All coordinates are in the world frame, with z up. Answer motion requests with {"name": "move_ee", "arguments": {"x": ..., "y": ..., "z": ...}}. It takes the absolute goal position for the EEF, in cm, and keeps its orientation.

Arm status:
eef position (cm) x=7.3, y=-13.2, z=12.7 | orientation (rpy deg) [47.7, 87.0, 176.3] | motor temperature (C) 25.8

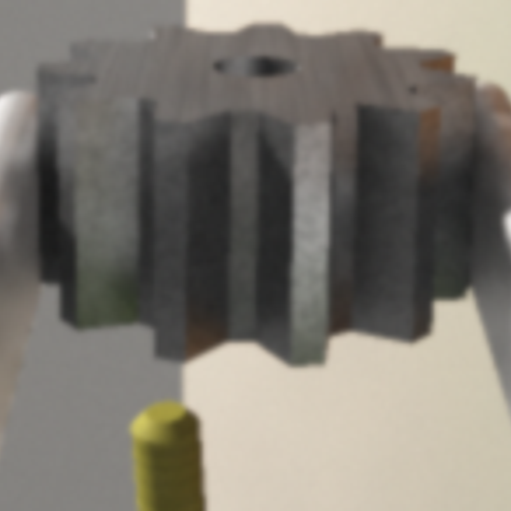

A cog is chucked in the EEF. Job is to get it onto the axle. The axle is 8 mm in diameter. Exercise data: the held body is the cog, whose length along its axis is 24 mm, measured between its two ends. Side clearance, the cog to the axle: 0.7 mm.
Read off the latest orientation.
[47.7, 87.0, 176.3]

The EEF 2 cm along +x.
{"name": "move_ee", "arguments": {"x": 9.3, "y": -13.2, "z": 12.7}}
